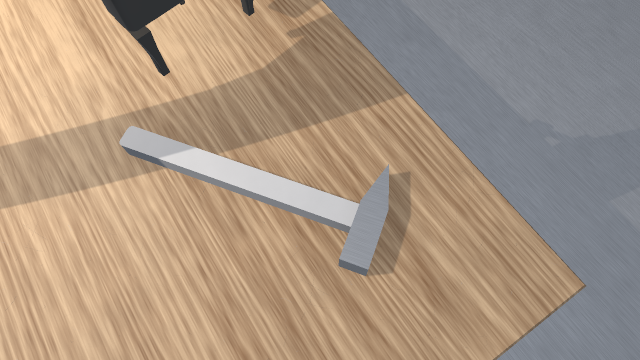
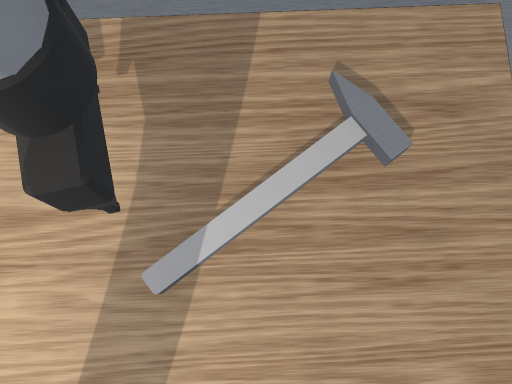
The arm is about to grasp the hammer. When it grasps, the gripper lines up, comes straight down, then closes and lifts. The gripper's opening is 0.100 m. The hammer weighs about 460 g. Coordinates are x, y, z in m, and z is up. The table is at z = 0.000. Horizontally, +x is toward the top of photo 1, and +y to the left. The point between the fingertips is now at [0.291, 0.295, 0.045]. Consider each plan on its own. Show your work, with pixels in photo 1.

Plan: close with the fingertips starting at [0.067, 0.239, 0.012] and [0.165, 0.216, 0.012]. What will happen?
Open fingertips: [255, 270] and [285, 168]
Their height above the table: 0.012 m
Way in: clear.
The fingers overlap it by 0.007 m from their tips.
Width at the pads: 0.023 m
Once gripped, the pads press on it about 5° from head-on.
Weight: about 460 g
Center of mass: [348, 219], 0.069 m horizontally from the middle of where it's gripped
That's more twist than the pads can resist.
Answer: It swings in the fingers, since they grip too far from its center of mass.

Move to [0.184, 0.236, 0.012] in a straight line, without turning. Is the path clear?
Path of the gripper's tip: [208, 40] to [265, 149]
Height above the table: 0.045 m to 0.012 m
After 0.101 m, a finger hits the hammer at [210, 157].
Answer: No.

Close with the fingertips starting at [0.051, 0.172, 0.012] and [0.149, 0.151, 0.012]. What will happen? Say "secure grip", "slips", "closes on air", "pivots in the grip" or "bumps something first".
Open fingertips: [334, 290] and [355, 183]
Their height above the table: 0.012 m
Way in: clear.
The fingers overlap it by 0.013 m from their tips.
Width at the pads: 0.056 m
Once gripped, the pads press on it about 10° from head-on.
Weight: about 460 g
Center of mass: [348, 219], 0.019 m horizontally from the middle of where it's gripped
The pads can hold that.
Answer: secure grip

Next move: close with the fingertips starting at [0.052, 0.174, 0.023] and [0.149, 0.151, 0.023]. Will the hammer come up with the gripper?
Open fingertips: [332, 286] and [356, 178]
Their height above the table: 0.023 m
Way in: clear.
The fingers overlap it by 0.002 m from their tips.
They meet a corner or a slope.
That's too steep for friction to hold.
Answer: No

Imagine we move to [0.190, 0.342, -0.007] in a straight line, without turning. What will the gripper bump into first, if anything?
Path of the gripper's tip: [208, 40] to [164, 155]
Height above the table: 0.045 m to -0.007 m
After 0.062 m, a finger hits the hammer at [139, 128].
Answer: The hammer
